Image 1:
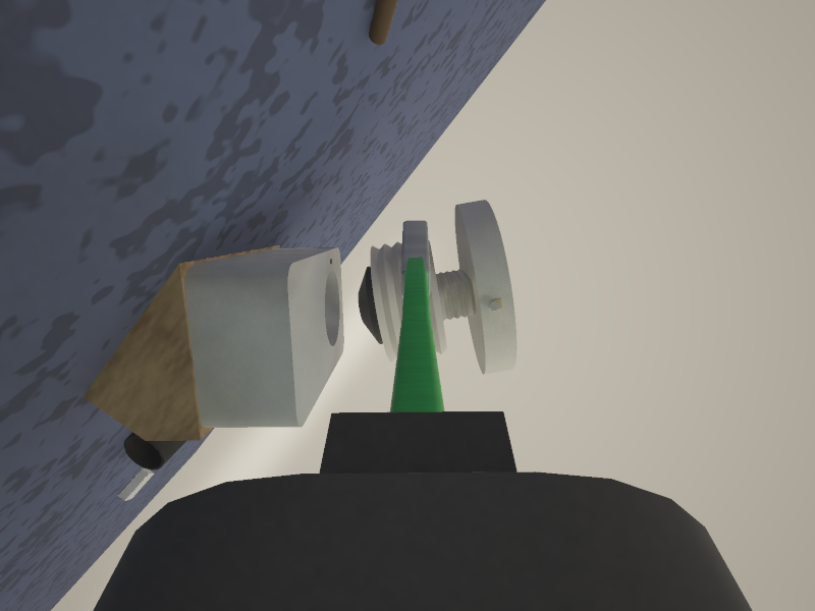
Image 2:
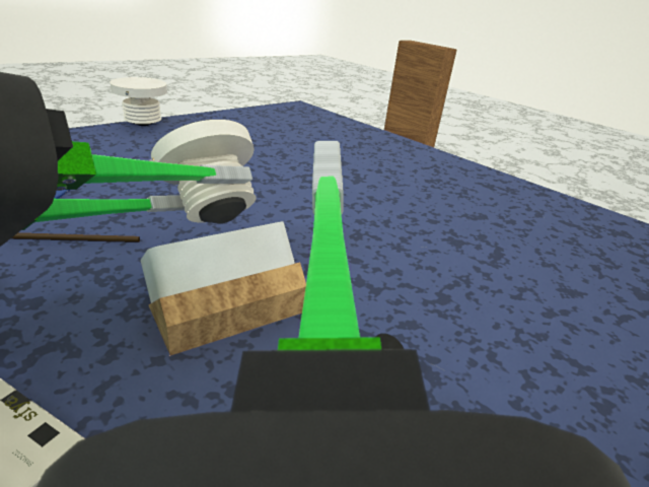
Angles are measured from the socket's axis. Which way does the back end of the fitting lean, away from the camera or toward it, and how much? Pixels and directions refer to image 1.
Toward the camera, 2 degrees.
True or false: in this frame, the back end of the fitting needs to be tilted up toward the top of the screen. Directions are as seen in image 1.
False
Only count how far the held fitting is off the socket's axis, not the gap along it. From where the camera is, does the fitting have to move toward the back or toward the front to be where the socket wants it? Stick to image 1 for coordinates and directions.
back
